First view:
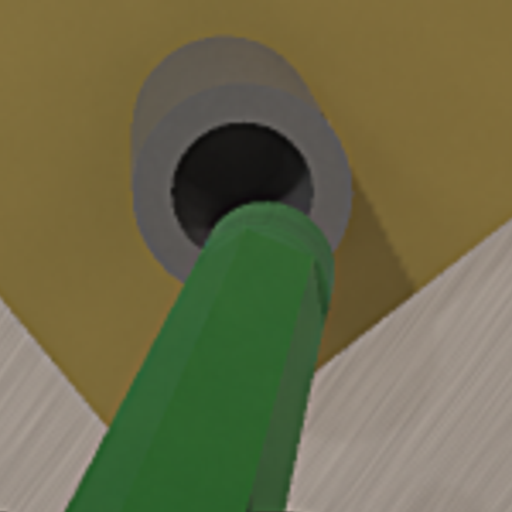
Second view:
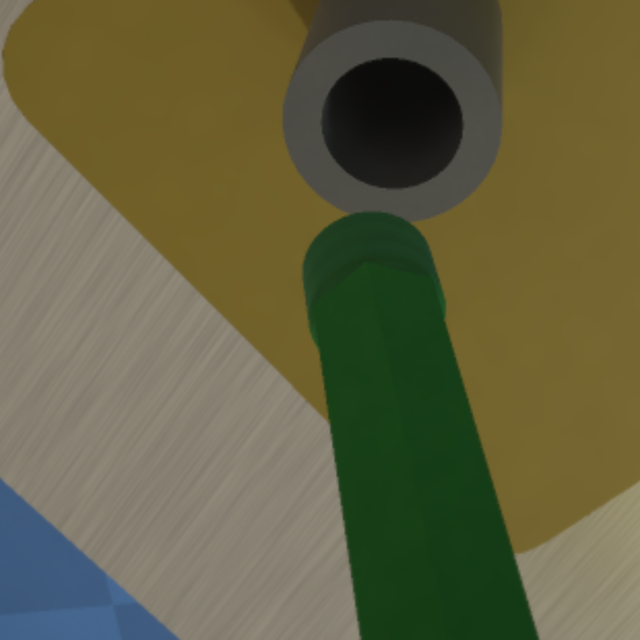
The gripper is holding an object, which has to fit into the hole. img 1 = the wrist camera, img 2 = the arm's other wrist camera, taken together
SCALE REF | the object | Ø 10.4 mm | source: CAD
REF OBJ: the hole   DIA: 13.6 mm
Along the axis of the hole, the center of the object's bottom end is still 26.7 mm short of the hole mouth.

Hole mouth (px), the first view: (242, 192)
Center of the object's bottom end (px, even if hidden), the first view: (269, 264)
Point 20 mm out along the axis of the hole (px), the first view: (259, 252)
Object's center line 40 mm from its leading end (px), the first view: (196, 469)
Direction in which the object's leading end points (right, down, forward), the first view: [0.19, -0.05, 0.98]
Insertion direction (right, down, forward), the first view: [0.00, -0.06, 1.00]
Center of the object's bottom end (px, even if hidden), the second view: (366, 264)
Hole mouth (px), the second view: (392, 124)
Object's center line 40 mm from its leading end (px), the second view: (440, 602)
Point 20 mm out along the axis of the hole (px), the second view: (376, 215)
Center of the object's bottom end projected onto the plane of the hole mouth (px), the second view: (389, 134)
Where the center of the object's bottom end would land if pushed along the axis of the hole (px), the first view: (245, 181)
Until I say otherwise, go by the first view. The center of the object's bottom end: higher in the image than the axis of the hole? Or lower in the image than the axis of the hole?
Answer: Higher
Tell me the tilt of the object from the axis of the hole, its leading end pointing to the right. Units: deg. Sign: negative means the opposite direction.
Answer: 11
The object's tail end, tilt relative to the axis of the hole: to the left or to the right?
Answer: Left
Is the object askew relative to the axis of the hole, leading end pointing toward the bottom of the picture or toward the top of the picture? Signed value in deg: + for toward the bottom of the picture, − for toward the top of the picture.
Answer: 1
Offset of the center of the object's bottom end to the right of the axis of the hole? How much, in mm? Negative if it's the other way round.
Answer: 0.3
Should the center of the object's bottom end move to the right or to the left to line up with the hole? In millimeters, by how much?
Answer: Left, 0.3 mm
